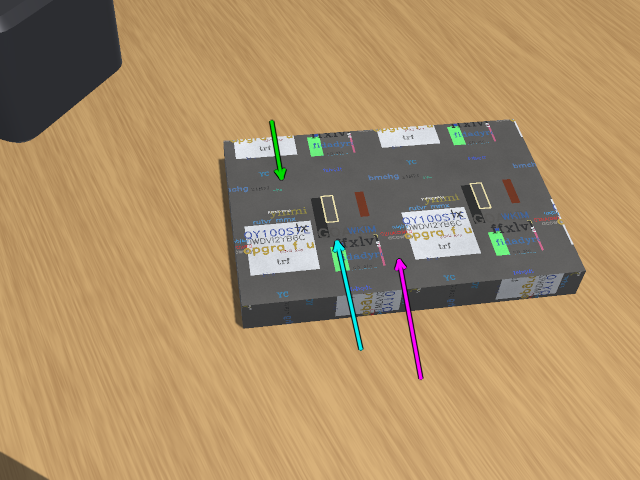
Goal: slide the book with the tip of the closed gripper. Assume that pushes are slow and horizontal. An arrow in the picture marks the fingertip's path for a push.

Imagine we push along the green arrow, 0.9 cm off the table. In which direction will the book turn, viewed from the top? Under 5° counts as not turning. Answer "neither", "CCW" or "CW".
CCW

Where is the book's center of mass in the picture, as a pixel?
(391, 213)
